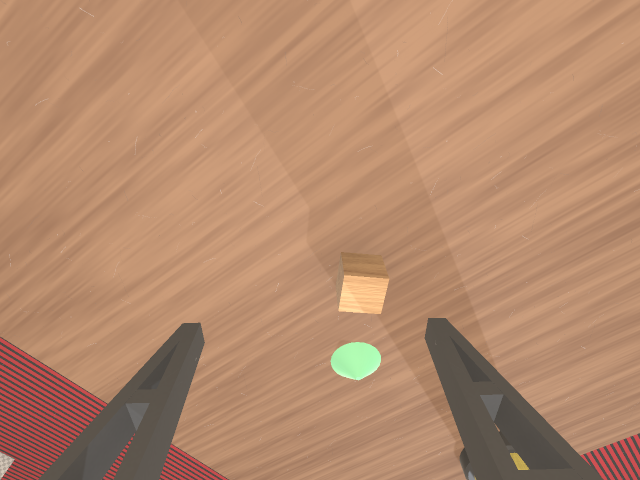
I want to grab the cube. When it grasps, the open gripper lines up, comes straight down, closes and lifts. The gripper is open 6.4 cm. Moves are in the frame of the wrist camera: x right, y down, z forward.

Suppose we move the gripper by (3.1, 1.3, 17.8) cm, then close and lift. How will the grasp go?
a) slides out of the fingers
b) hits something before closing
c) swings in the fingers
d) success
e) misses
d

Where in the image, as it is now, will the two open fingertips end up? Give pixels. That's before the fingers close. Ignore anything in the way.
(316, 290) and (397, 288)
